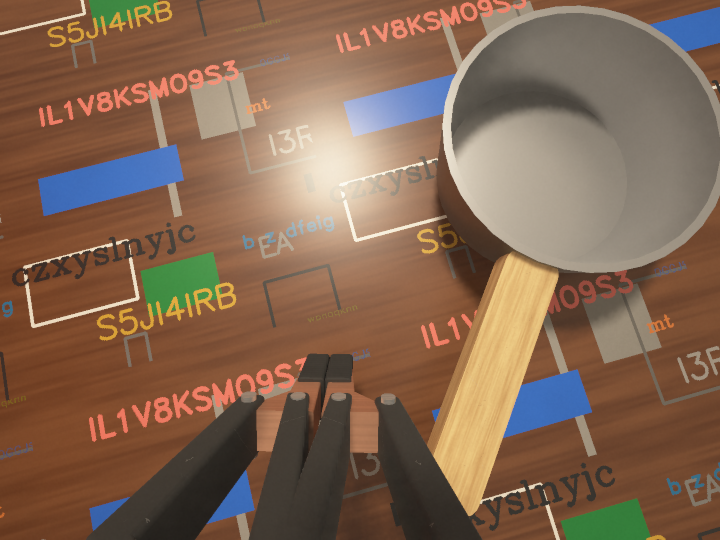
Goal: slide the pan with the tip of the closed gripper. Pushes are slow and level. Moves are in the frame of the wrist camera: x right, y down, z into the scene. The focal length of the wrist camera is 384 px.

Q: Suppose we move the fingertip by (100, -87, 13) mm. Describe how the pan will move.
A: It slides along with almost no turn.
